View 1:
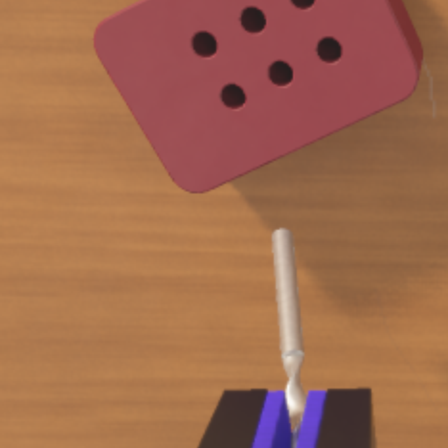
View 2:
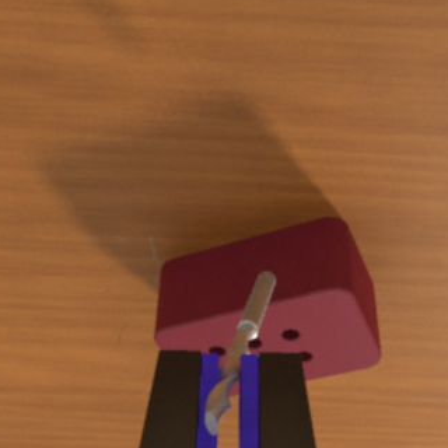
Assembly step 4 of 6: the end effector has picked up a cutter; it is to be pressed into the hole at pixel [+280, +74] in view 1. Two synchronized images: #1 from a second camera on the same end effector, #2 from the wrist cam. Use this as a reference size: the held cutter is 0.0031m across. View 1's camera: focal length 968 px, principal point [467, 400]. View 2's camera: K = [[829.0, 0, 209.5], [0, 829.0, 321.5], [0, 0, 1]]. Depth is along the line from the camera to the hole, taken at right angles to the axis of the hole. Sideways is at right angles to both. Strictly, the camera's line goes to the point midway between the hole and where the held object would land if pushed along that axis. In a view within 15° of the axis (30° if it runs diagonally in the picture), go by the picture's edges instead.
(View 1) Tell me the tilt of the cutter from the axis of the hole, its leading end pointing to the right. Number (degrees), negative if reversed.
-24

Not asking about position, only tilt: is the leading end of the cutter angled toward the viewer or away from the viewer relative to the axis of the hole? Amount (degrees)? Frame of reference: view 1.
19 degrees toward

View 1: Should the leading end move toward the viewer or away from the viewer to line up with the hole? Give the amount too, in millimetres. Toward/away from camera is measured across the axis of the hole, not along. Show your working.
View 1: leading end at [282, 234], hole at [280, 74]
View 2: leading end at [266, 279], hole at [253, 343]
Let g be the gap along the axis, d the offset away from view 1's camera, and s the offset to the right in view 1
s ≈ 11.6 mm
In view 1 it looks 16.9 mm out along the axis: 0.25 g + 0.96 d - 0.16 s = 16.9
In view 2 it looks -10.9 mm out along the axis: 0.8 g - 0.47 d - 0.36 s = -10.9
Solving: g = 2.7 mm, d = 18.8 mm
Answer: 18.8 mm toward
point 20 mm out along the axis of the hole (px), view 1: [253, 106]
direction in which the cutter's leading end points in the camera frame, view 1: [-0.16, -0.84, 0.52]
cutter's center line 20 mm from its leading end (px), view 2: [249, 324]
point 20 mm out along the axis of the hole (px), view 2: [252, 435]
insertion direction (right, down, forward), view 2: [0.04, -0.79, 0.61]
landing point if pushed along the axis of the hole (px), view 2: [266, 267]
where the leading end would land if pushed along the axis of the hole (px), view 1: [285, 228]
